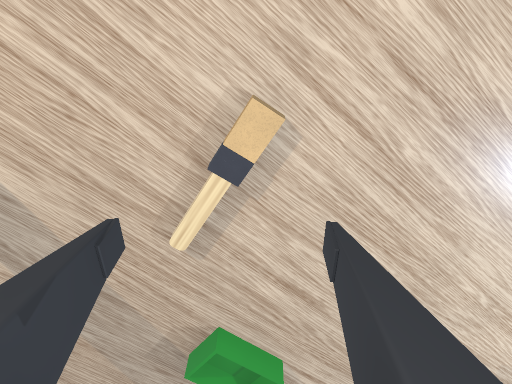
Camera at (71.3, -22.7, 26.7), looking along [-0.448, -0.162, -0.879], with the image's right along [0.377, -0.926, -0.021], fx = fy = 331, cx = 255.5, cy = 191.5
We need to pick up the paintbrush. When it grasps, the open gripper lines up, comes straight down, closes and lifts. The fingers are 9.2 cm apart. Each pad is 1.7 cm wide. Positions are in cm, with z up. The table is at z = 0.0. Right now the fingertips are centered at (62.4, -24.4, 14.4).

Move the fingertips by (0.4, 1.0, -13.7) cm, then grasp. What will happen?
It's held firmly, and lifts cleanly.
